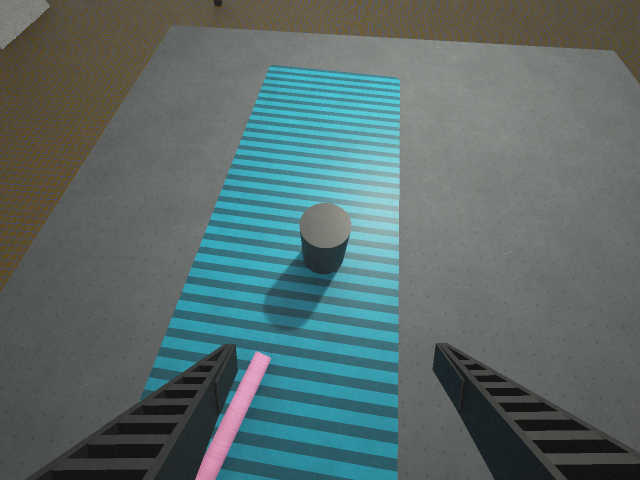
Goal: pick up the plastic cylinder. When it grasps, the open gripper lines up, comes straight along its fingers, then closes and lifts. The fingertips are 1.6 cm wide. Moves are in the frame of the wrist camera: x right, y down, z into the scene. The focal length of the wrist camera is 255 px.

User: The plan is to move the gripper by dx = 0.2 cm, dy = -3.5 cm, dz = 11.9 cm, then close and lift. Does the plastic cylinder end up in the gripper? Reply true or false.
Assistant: false

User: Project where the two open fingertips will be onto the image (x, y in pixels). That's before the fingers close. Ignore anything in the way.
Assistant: [279, 264] and [381, 264]

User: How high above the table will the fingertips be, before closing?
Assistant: 3.8 cm
